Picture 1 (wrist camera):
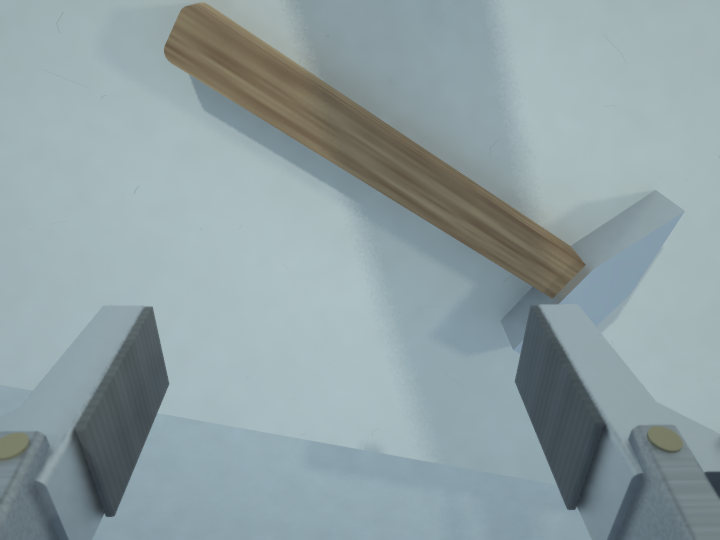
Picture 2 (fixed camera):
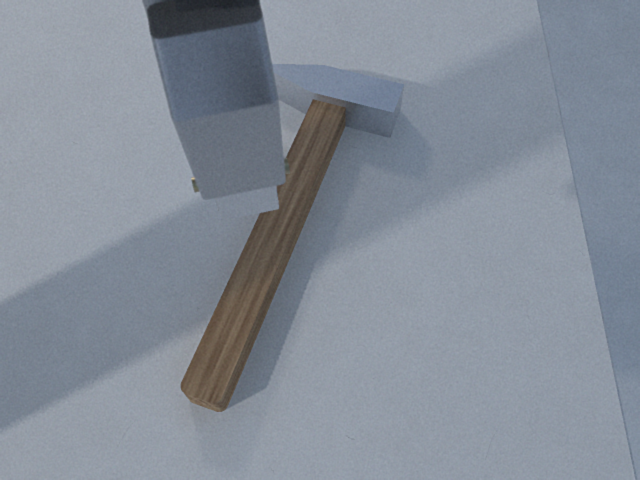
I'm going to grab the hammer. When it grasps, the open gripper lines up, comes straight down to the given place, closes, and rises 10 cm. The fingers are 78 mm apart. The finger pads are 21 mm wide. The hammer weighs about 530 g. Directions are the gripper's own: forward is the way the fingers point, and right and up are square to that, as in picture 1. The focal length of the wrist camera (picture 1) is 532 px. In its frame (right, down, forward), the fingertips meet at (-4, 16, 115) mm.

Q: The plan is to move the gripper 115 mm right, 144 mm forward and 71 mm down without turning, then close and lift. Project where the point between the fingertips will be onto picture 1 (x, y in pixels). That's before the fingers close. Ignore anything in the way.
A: (562, 280)

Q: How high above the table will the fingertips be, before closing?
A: 15 mm

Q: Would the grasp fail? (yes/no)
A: no

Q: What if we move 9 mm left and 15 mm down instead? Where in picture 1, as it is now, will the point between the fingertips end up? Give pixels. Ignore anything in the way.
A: (302, 396)

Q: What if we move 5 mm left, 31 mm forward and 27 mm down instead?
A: (326, 353)

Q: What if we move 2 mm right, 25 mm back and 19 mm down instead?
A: (353, 502)
